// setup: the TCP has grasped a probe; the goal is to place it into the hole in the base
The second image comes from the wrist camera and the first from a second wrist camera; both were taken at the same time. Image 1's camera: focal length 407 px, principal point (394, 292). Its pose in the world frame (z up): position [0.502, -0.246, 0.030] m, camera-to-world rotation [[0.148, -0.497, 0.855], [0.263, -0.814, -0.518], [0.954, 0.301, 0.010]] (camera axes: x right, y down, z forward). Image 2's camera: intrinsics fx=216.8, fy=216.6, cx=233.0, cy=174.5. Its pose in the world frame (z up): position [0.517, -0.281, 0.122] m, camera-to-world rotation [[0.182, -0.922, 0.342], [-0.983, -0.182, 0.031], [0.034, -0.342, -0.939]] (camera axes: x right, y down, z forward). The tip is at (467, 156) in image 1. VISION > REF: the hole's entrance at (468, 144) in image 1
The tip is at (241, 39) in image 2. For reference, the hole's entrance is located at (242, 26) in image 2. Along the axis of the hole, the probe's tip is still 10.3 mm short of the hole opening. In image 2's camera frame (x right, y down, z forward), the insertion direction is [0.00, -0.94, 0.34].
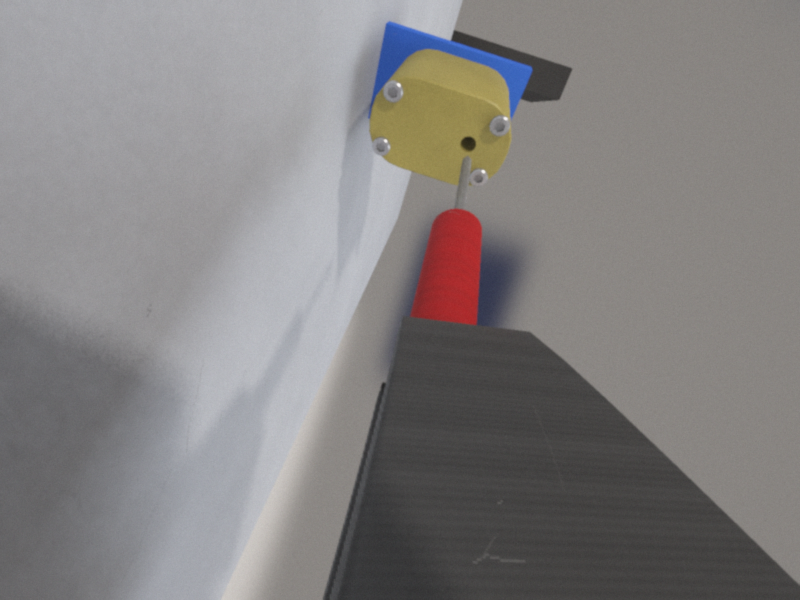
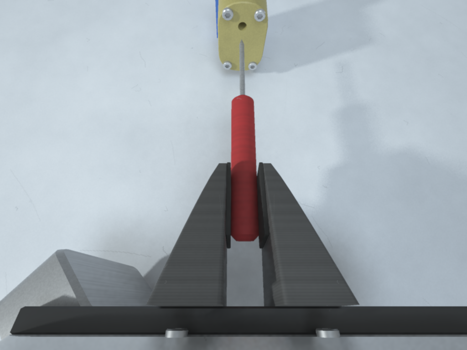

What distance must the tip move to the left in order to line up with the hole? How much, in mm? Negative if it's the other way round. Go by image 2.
-0.6
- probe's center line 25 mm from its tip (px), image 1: (461, 196)
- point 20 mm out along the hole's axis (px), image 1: (463, 171)
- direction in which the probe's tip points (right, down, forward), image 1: [0.19, -0.64, 0.75]
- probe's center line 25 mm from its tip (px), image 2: (242, 76)
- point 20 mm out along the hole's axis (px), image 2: (242, 53)
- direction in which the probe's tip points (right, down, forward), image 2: [0.00, -0.94, 0.34]
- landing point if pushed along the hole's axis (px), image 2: (241, 25)
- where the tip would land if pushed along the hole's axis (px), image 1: (469, 142)
